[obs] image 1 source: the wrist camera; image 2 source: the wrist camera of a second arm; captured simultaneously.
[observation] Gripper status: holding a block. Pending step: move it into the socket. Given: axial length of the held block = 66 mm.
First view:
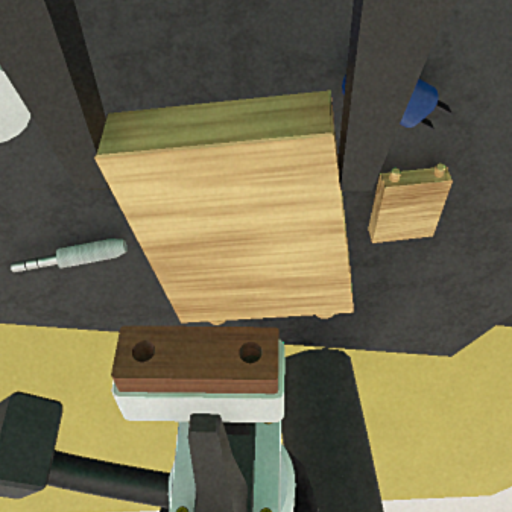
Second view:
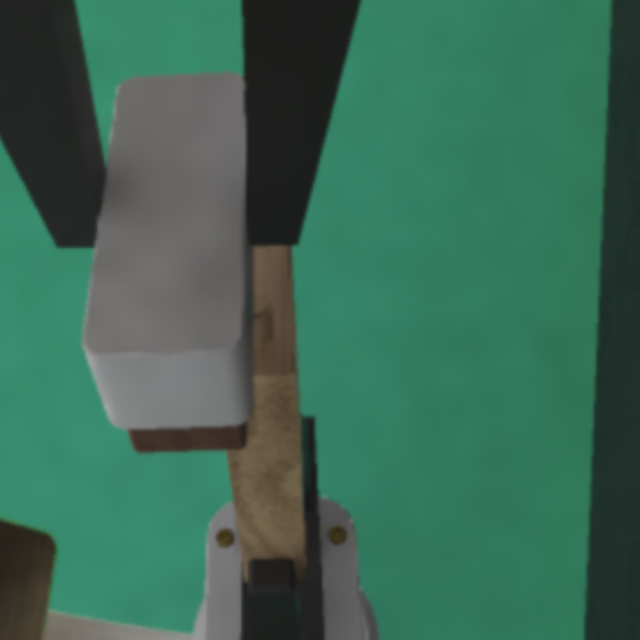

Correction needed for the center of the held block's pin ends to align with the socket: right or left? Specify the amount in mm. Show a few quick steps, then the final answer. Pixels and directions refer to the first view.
Leading end at (271, 312), socket at (196, 351)
Gap along the axis ≈ 6.9 mm
Pushed straight in, it lands at (271, 326)
Its miss has a component of 77.0 px right
Scale that way ≈ 3.94 px/mm
Offset = 77.0 / 3.94 = 19.5 mm
So: left, 19.5 mm

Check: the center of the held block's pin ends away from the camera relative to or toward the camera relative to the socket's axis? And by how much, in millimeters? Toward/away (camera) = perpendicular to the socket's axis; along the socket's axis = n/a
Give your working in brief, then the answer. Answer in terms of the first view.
The first view: leading end at (271, 312), socket at (196, 351)
The second view: leading end at (253, 239), socket at (195, 314)
Let g be the gap along the axis, d the offset away from the first view's camera, and s the offset to the right in the first view
s ≈ 19.5 mm
In the first view it looks 4.7 mm out along the axis: 0.45 g + 0.88 d - 0.12 s = 4.7
In the second view it looks 10.8 mm across the axis (right is positive): 0.94 d + 0.34 s = 10.8
Solving: g = 7.0 mm, d = 4.4 mm
So: away, 4.4 mm

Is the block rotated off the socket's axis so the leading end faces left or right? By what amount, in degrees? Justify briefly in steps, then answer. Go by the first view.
Leading end at (271, 312)
50 mm back along its center line: (232, 182)
If it were straight, that would be at (268, 181)
The difference has a component of 36.6 px left
At about 5.21 px/mm, that's 36.6 / 5.21 = 7.0 mm
Its back end leans asin(7.0 / 50) = 8° that way, so its leading end points right
So: right, 8 degrees

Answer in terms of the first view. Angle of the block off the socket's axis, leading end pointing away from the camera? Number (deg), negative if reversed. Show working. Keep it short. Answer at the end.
Leading end at (271, 312)
50 mm back along its center line: (232, 182)
If it were straight, that would be at (268, 181)
The difference has a component of 4.2 px away from the camera
At about 3.94 px/mm, that's 4.2 / 3.94 = 1.1 mm
Its back end leans asin(1.1 / 50) = 1° that way, so its leading end points toward the camera
So: -1
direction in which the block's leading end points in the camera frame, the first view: [0.15, 0.66, 0.73]
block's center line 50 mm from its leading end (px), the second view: (270, 437)
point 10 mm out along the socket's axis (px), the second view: (203, 354)
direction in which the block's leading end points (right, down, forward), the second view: [-0.06, -0.75, -0.66]
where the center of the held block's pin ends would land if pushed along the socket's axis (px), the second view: (249, 210)

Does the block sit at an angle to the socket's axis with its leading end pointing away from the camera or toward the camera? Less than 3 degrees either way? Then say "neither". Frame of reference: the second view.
away

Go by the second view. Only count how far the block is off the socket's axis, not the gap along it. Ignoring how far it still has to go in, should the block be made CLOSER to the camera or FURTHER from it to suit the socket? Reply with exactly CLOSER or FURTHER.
CLOSER

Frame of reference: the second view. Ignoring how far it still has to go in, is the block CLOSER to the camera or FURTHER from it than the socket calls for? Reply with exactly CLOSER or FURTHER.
FURTHER
